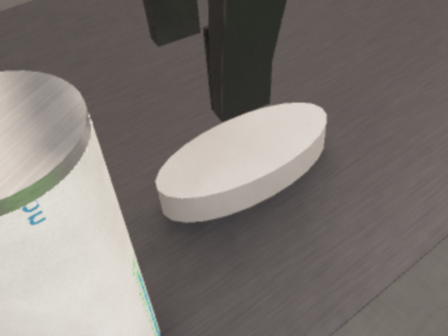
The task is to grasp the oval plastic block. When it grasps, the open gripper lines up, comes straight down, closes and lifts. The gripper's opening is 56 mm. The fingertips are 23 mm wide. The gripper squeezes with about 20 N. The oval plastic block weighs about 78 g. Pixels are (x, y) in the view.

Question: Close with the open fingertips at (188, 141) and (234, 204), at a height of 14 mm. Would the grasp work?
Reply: Yes
